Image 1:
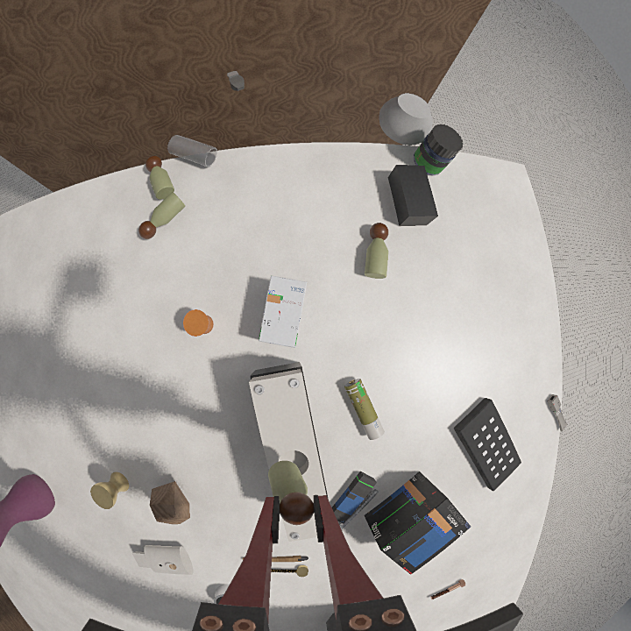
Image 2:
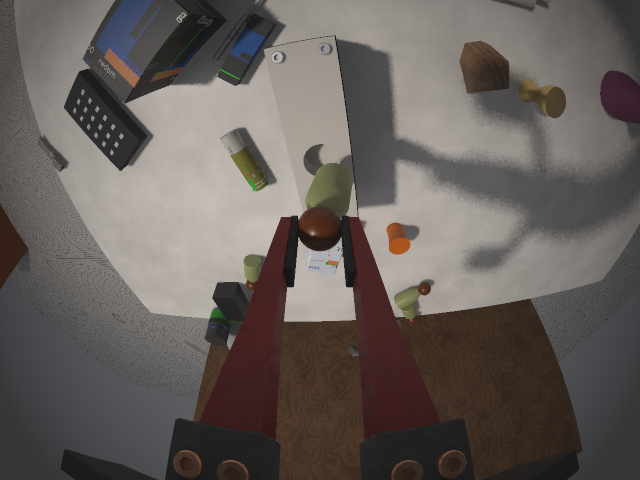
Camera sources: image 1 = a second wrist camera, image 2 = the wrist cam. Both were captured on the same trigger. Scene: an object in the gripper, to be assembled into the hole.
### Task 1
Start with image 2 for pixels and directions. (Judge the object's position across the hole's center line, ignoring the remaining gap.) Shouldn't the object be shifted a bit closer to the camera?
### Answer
Yes

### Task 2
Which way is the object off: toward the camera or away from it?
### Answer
Away from the camera, 1.9 mm.

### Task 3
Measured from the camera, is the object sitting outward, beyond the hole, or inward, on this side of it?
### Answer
Outward

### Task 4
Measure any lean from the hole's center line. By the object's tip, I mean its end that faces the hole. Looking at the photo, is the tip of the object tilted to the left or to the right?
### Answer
To the right.

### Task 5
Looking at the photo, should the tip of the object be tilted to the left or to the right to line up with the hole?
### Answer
To the left.

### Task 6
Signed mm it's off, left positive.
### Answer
-5.9 mm

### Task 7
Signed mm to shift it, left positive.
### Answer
5.9 mm
